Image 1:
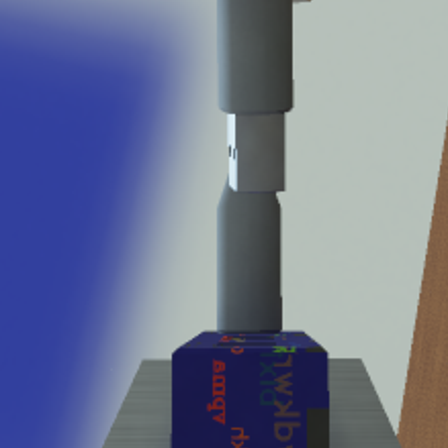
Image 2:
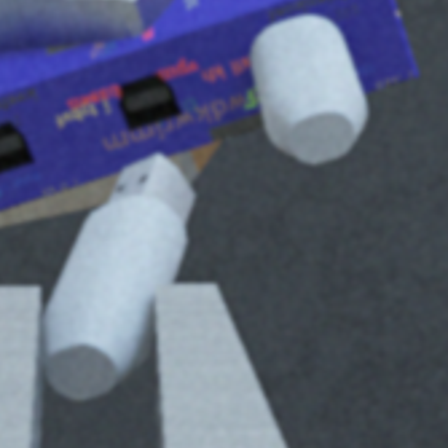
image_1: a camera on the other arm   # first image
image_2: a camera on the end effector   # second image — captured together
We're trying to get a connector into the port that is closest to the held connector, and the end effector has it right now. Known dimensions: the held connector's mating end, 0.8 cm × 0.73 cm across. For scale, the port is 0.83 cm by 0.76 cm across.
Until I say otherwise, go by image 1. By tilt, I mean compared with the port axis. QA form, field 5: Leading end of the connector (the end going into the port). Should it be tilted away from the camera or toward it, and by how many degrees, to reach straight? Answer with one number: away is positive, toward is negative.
-15.1°

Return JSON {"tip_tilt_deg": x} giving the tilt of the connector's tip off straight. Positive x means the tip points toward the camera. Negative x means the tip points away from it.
{"tip_tilt_deg": -15.1}

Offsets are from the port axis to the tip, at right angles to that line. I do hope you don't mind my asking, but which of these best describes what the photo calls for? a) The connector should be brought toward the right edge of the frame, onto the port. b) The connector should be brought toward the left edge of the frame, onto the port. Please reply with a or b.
b

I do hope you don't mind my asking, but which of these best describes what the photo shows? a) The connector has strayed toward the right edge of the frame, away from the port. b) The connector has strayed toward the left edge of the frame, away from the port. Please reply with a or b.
a
